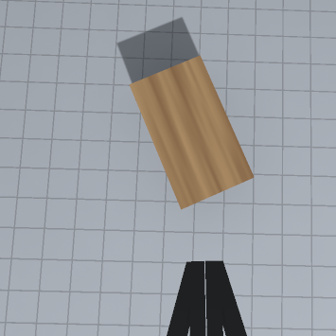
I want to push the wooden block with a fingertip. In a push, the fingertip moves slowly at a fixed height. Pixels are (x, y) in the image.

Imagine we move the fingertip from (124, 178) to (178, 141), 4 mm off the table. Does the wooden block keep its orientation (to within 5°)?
Yes.
